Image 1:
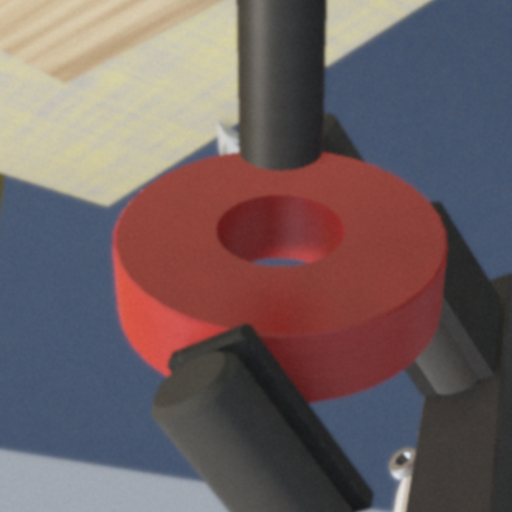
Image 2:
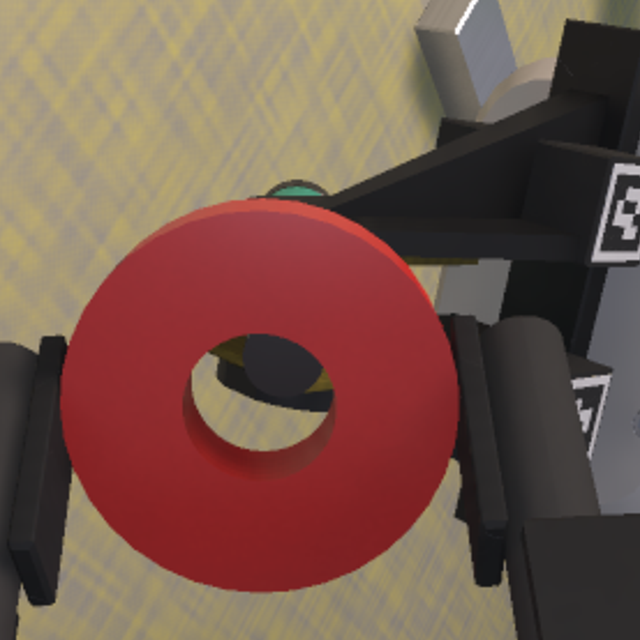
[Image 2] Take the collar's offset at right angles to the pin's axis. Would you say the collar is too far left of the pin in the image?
Yes
